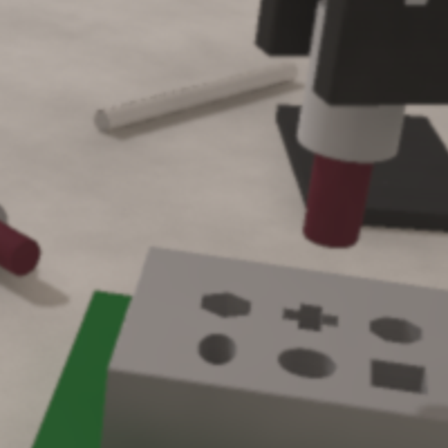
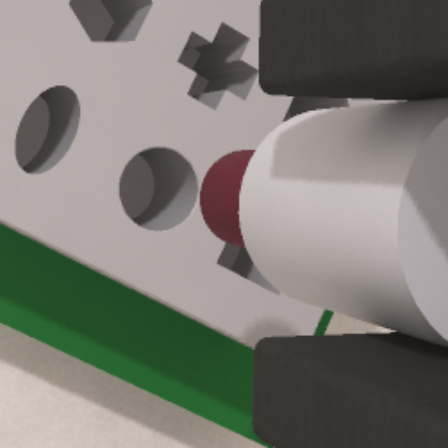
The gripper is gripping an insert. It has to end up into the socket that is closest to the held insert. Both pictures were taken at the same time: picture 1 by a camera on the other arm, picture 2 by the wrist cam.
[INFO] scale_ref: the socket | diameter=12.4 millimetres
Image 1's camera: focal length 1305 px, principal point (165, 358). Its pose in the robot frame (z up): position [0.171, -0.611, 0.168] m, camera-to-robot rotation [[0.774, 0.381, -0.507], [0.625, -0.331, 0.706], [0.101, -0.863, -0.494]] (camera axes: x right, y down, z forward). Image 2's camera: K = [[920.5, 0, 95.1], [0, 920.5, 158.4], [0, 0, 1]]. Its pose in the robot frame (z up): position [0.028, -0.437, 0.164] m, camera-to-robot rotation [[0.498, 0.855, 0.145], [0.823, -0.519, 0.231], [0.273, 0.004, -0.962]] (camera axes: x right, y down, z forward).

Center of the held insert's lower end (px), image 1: (330, 237)
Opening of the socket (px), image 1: (307, 362)
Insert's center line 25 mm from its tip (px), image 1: (351, 116)
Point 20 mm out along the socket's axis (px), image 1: (323, 277)
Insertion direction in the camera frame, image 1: [-0.10, 0.86, 0.49]
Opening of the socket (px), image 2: (159, 189)
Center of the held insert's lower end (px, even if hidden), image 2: (242, 198)
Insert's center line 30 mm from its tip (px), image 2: (389, 213)
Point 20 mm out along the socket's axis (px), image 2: (212, 194)
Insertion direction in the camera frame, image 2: [-0.27, 0.00, 0.96]
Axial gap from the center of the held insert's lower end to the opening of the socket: 28.9 mm
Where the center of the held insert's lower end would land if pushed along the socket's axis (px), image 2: (159, 189)
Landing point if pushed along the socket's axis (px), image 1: (307, 362)
